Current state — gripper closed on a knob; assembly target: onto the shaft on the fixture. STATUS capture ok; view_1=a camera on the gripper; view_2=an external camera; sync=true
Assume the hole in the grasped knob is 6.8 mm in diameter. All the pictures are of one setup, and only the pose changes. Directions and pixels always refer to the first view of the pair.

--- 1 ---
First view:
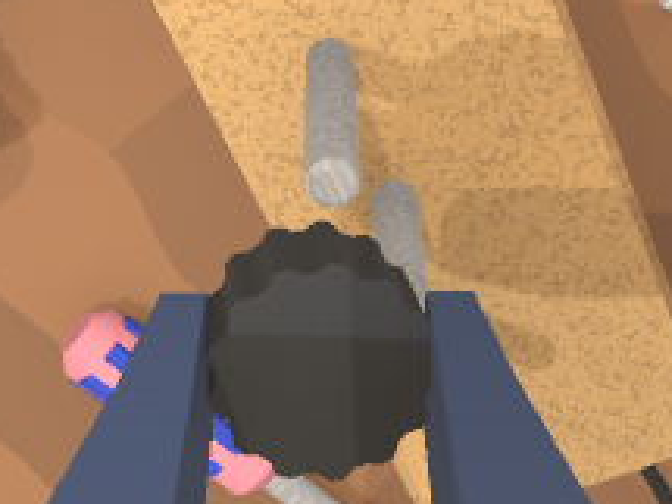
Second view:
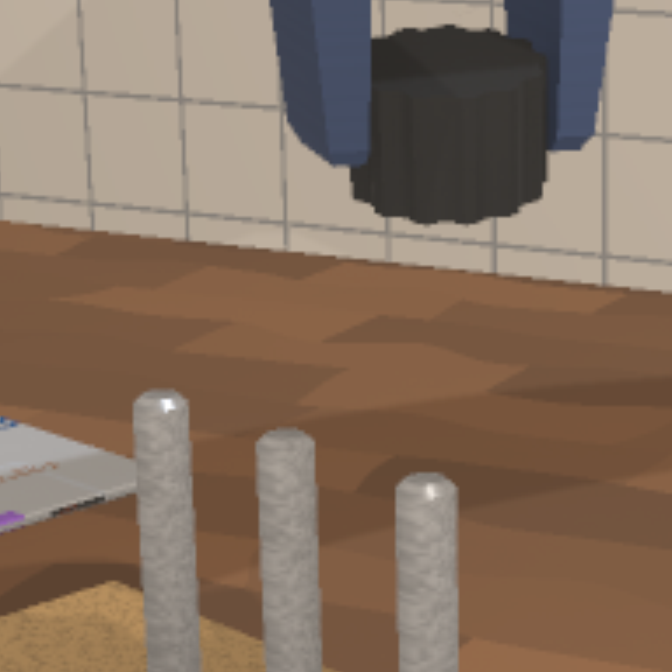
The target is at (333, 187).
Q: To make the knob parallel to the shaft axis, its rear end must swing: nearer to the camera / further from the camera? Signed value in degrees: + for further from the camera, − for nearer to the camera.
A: 12
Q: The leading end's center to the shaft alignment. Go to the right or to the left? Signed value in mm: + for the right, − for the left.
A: 2.5
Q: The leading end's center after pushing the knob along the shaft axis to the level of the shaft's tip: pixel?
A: (311, 172)
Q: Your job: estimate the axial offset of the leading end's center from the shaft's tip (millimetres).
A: 32.2

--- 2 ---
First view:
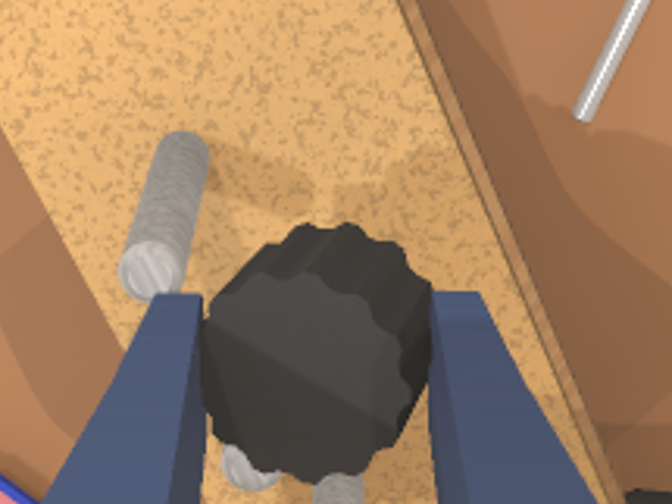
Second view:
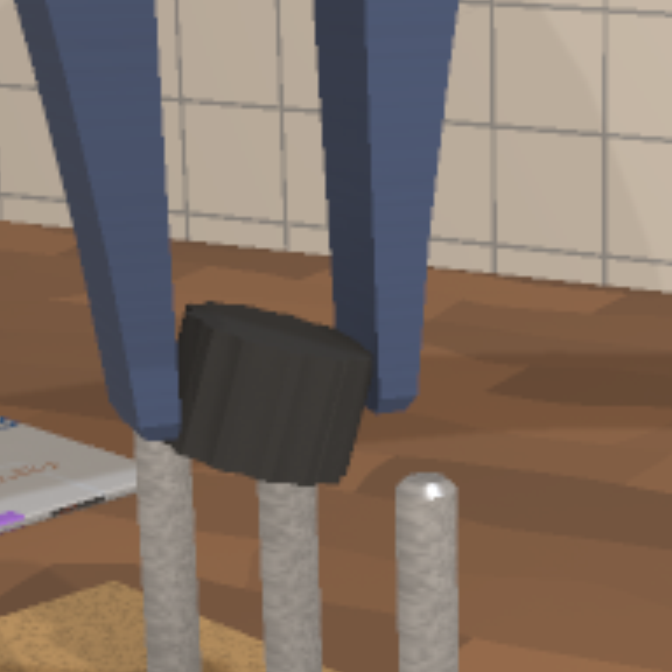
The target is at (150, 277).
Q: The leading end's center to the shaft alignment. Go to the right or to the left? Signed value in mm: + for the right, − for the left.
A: -18.3
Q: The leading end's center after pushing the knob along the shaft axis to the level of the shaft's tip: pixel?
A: (337, 304)
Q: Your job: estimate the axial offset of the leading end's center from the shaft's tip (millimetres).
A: 4.3

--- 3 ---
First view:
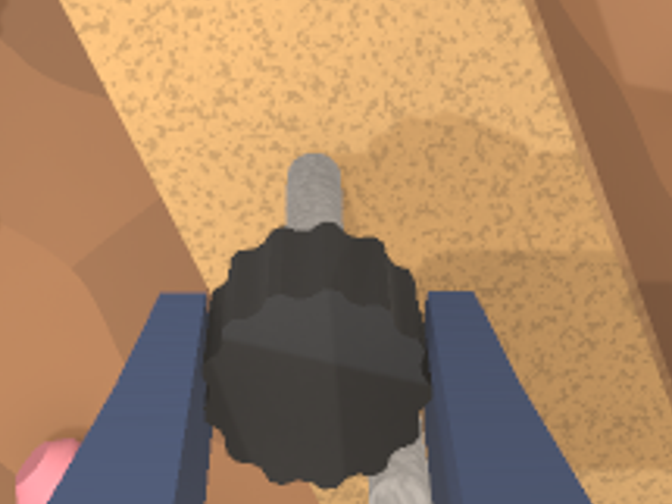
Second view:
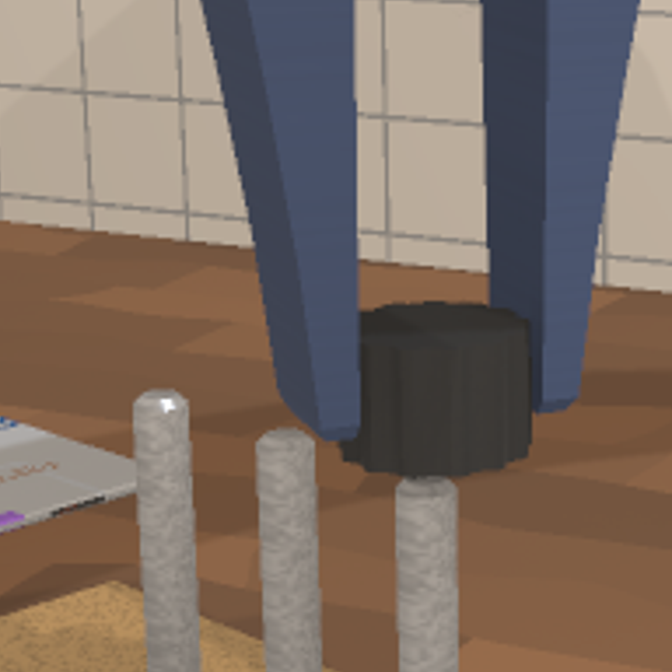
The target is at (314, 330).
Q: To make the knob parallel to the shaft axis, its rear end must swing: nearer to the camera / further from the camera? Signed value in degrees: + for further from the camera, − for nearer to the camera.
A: 0
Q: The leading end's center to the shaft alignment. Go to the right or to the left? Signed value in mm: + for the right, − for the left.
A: -0.2
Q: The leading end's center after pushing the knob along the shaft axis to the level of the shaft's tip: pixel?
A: (315, 296)
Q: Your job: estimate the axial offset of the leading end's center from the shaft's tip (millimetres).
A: 4.5
